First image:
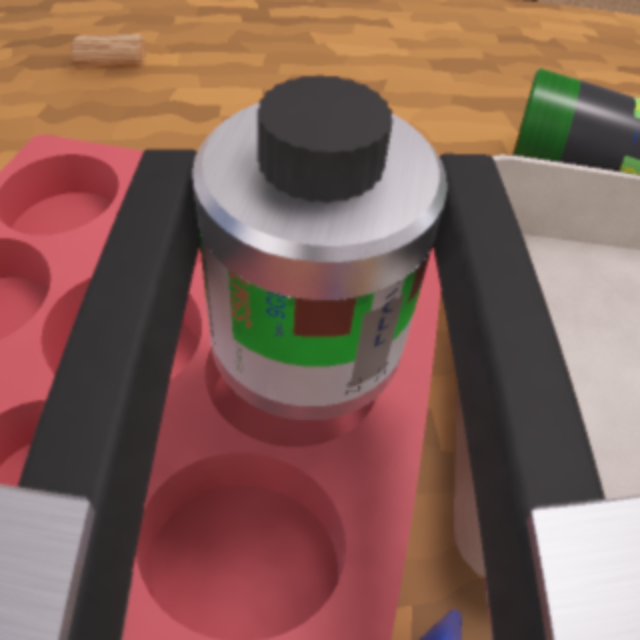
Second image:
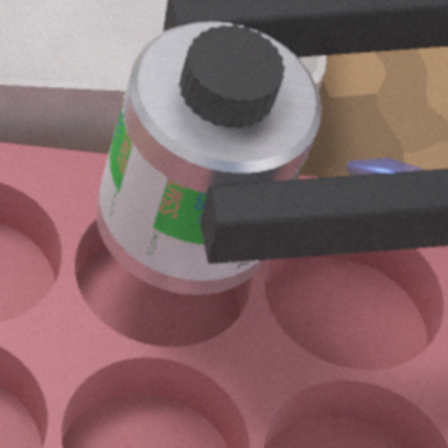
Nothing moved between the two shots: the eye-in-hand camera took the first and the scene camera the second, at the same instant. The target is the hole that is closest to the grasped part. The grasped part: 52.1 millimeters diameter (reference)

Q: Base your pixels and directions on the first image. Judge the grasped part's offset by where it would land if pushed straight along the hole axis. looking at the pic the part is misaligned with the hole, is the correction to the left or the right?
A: to the left
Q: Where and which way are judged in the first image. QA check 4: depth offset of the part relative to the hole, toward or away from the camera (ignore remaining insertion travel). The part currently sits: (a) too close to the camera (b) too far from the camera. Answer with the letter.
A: a
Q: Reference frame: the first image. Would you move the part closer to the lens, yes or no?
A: No
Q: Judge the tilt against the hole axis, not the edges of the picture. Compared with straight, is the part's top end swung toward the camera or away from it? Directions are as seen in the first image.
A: The top end is swung toward the camera.
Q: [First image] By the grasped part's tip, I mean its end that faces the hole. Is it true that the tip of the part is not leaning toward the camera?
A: Yes
